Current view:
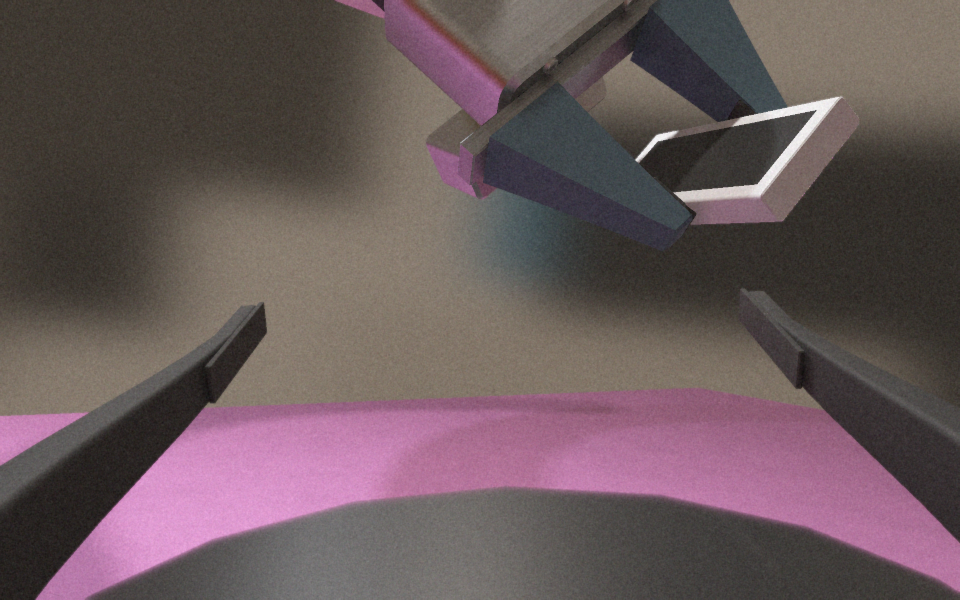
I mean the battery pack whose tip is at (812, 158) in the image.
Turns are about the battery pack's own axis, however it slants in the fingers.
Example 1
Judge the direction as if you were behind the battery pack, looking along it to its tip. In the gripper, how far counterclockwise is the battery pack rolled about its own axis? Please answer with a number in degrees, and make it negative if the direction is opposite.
-8.9
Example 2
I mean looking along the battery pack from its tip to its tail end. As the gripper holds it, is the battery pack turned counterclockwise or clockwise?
counterclockwise
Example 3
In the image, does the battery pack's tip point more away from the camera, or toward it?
toward
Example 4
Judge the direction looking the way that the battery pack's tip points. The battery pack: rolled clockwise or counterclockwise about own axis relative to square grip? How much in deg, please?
clockwise, 8.9°
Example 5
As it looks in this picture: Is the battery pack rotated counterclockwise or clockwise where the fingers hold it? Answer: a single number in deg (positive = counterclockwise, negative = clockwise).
8.9
